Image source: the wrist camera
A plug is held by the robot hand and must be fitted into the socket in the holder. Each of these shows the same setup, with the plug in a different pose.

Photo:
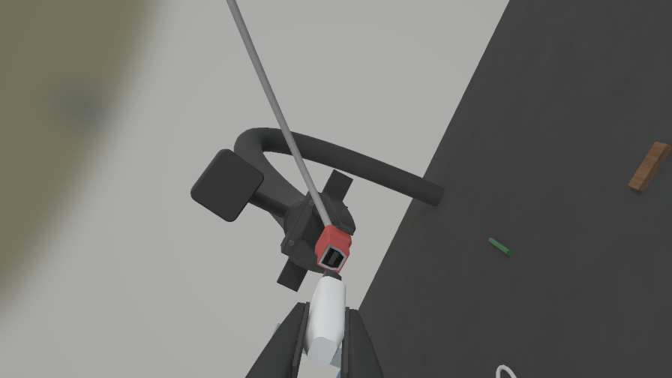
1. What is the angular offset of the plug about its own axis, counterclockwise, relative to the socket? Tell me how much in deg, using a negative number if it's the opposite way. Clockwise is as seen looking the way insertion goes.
5

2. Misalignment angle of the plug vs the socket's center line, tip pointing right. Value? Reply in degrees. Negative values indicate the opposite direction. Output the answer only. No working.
3

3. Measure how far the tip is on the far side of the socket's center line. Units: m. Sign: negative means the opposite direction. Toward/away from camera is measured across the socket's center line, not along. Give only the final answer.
0.0019

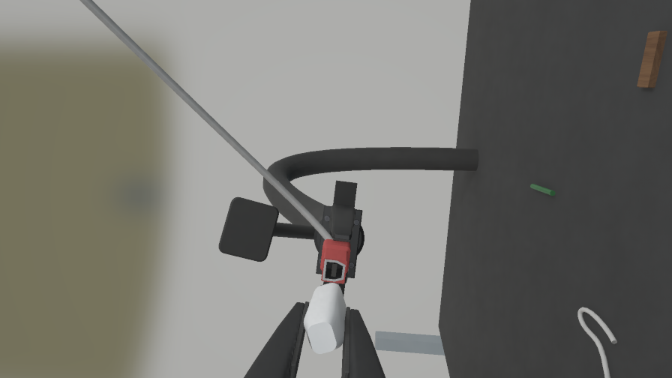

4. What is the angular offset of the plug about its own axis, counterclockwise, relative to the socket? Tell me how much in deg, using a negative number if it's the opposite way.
24

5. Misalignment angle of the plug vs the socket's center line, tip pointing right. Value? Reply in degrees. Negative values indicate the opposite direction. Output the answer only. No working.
2

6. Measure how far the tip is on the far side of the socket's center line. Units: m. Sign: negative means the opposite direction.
-0.0015

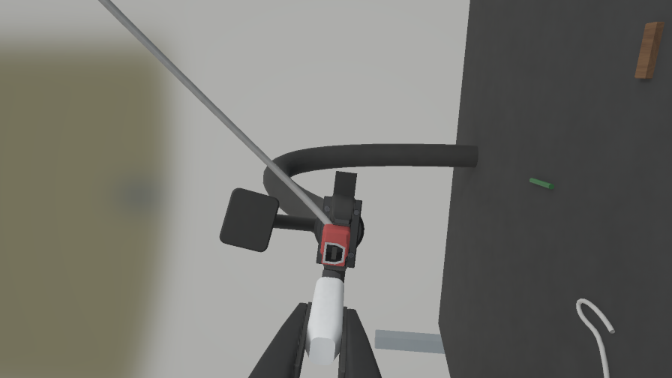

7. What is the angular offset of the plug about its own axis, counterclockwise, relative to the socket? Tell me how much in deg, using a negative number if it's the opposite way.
0

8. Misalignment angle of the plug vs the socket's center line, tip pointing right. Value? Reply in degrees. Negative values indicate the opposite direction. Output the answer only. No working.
0

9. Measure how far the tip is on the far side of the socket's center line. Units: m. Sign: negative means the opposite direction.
0.0000

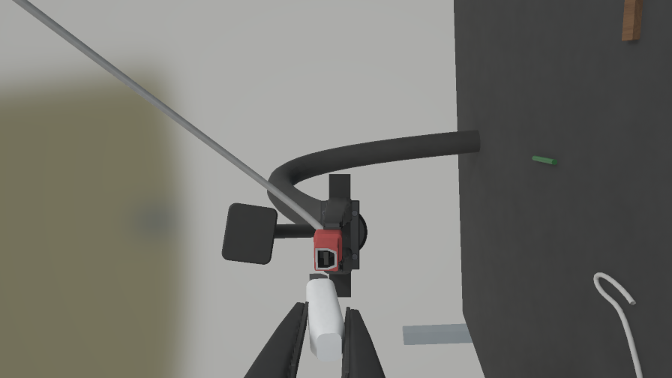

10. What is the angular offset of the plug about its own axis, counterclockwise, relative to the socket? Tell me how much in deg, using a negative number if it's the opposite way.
0

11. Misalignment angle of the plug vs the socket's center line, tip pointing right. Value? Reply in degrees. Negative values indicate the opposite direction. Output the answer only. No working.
-8

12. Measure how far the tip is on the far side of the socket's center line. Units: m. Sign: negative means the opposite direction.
0.0004

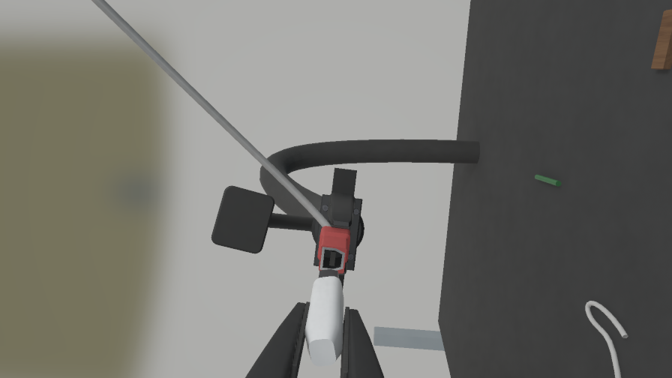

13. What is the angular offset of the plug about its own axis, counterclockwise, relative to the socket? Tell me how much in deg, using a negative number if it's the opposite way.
15

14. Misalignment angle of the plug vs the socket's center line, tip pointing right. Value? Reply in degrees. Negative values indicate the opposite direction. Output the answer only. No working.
0

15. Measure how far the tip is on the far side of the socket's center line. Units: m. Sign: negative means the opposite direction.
0.0037

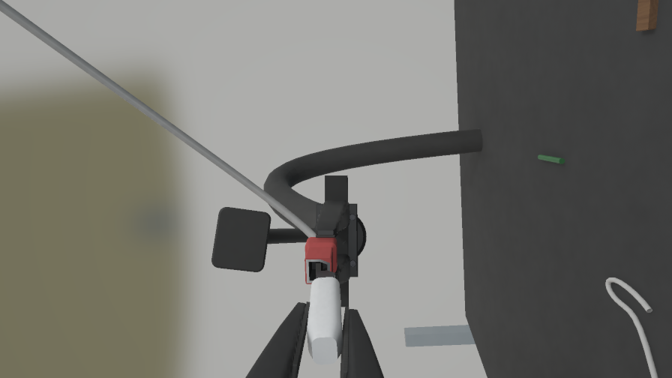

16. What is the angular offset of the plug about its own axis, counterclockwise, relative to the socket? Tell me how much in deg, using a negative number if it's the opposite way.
2

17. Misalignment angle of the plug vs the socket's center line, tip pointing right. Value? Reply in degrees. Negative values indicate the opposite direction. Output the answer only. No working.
-3

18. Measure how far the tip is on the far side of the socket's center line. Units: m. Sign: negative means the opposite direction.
0.0011
